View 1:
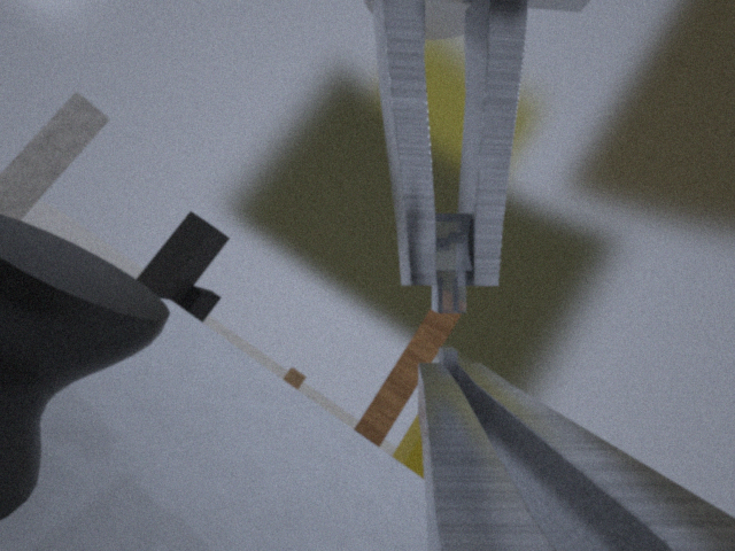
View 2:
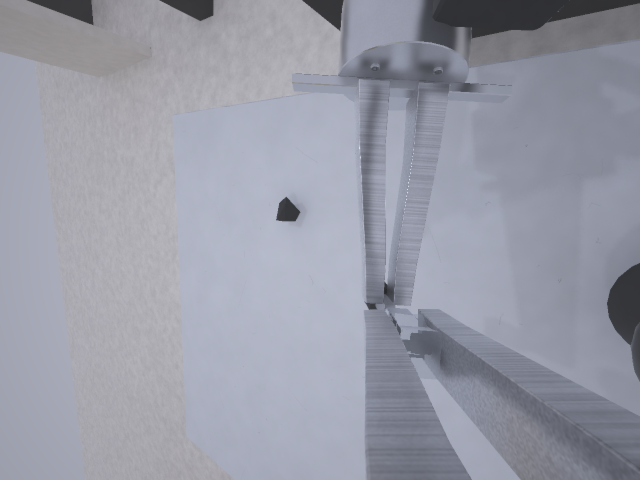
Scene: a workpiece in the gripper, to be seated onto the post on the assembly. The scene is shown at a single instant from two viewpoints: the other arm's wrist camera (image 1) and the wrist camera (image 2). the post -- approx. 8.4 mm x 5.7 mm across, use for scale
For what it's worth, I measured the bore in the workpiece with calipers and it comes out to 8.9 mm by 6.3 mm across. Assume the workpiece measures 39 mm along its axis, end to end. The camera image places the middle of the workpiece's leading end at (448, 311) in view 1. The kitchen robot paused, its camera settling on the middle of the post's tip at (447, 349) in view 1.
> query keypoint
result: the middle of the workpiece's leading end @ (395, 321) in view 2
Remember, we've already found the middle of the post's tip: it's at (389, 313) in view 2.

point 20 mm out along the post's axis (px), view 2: (398, 325)

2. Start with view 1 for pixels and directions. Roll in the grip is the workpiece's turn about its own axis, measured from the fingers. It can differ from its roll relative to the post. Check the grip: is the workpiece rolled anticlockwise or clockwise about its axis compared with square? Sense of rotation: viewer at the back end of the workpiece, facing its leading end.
clockwise
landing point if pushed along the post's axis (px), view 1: (448, 349)
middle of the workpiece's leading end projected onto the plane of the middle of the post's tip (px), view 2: (389, 312)
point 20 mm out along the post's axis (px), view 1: (447, 300)
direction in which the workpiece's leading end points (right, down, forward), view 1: [0.00, 1.00, -0.02]
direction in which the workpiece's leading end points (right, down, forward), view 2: [0.02, -0.04, 1.00]
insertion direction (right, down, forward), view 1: [-0.01, 1.00, -0.03]
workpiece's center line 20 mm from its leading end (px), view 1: (447, 262)

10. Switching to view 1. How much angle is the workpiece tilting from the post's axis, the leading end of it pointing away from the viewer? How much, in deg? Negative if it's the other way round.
0
